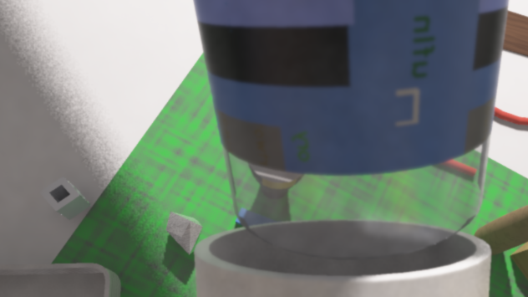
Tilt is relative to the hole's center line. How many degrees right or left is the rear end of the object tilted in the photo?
2° left.
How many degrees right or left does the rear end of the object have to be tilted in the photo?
2° right.
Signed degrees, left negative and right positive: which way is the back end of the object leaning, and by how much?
-2°
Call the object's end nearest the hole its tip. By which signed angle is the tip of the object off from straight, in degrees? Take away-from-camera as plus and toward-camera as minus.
+21°
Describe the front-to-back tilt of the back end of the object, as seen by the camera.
Leaning toward the camera
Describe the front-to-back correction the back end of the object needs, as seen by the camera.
Leaning away from the camera
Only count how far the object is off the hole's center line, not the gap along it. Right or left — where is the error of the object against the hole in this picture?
Right
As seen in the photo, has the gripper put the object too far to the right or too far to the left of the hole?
It has put it too far to the right.
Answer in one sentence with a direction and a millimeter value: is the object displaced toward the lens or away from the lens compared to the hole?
It is displaced 7 mm away from the lens.
